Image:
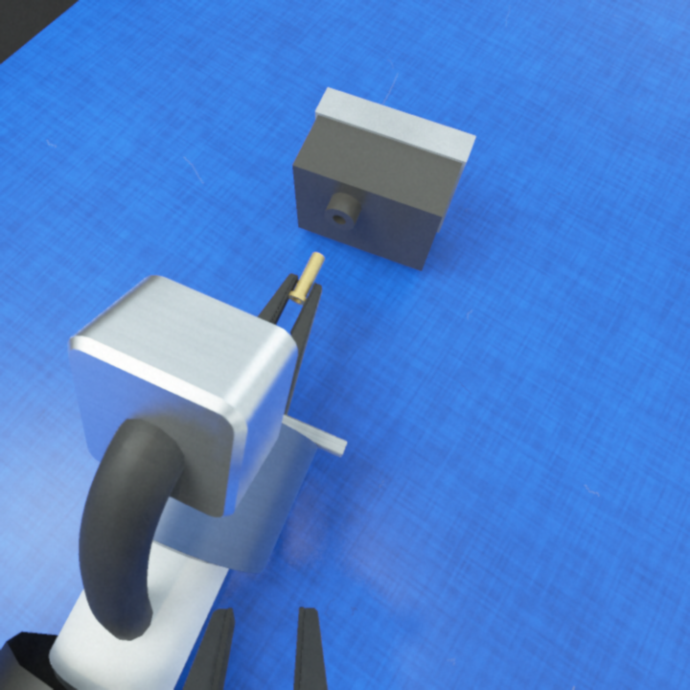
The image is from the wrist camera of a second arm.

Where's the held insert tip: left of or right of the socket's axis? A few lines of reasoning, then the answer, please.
Leading end at (318,256), socket at (339,219)
Gap along the axis ≈ 23.3 mm
Pushed straight in, it lands at (337,216)
Its miss has a component of 3.3 px left
Scale that way ≈ 2.1 px/mm
Offset = 3.3 / 2.1 = 1.6 mm
Final answer: left
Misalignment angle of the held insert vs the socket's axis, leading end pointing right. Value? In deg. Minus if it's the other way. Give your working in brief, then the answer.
Leading end at (318,256)
20 mm back along its center line: (300,292)
If it were straight, that would be at (302,292)
The difference has a component of 1.3 px left
At about 2.23 px/mm, that's 1.3 / 2.23 = 0.6 mm
Its back end leans asin(0.6 / 20) = 2° that way, so its leading end points right
Final answer: 2
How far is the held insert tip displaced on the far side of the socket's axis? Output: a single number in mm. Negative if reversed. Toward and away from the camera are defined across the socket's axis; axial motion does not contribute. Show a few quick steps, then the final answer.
Leading end at (318,256), socket at (339,219)
Gap along the axis ≈ 23.3 mm
Pushed straight in, it lands at (337,216)
Its miss has a component of 2.2 px closer to the camera
Scale that way ≈ 1.1 px/mm
Offset = 2.2 / 1.1 = 2.0 mm
Final answer: -2.0
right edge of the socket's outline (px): (345,222)
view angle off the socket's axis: 59 degrees
